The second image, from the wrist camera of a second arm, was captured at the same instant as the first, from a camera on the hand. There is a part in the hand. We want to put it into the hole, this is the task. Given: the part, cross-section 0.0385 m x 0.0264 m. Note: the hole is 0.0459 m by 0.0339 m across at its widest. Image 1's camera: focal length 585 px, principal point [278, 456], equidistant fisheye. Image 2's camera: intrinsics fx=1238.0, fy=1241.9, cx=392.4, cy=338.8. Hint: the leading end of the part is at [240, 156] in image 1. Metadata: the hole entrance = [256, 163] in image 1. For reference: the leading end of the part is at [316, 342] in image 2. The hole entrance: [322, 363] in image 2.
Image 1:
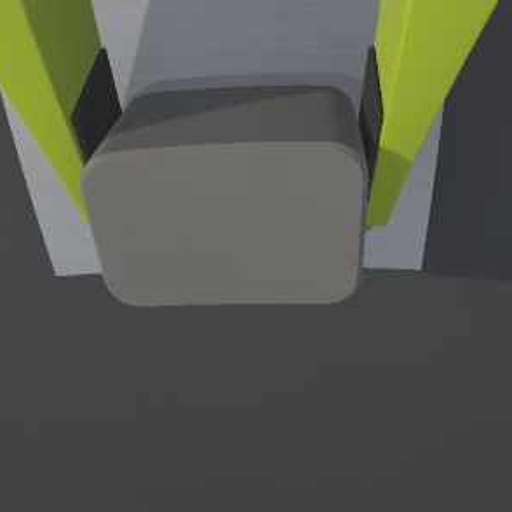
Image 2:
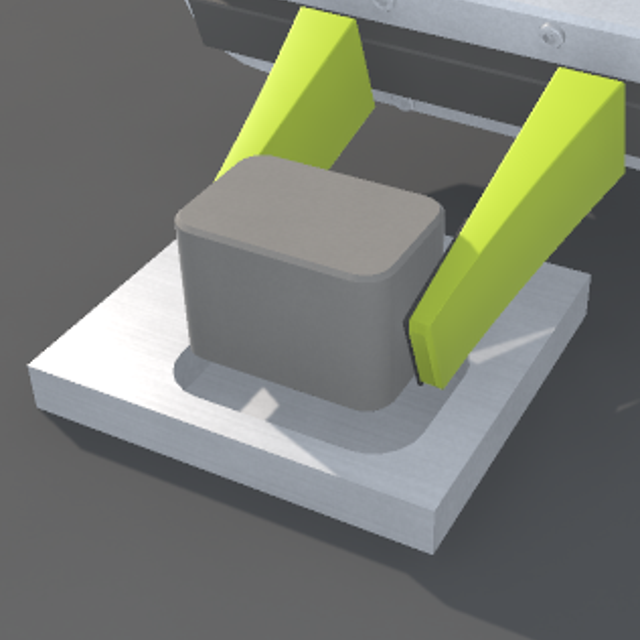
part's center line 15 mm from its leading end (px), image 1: [232, 195]
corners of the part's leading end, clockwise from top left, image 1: [125, 98], [350, 88], [345, 216], [148, 220]
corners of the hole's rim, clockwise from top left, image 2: [151, 381], [258, 278], [486, 346], [398, 467]
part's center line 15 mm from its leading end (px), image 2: [312, 270]
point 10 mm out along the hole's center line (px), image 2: [320, 316]
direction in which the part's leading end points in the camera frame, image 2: [0.00, 0.79, 0.61]
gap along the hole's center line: 1.9 mm
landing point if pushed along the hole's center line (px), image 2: [316, 351]
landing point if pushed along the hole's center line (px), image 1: [241, 151]
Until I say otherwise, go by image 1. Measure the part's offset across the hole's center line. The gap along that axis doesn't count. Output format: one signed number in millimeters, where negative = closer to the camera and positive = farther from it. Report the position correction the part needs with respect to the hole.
1.8
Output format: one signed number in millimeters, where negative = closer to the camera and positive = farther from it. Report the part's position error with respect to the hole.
-1.8
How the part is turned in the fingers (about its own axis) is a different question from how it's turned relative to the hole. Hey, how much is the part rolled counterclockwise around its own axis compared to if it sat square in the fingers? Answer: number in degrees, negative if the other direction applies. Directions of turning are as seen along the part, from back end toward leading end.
3
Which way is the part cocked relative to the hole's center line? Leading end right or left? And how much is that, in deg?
0°
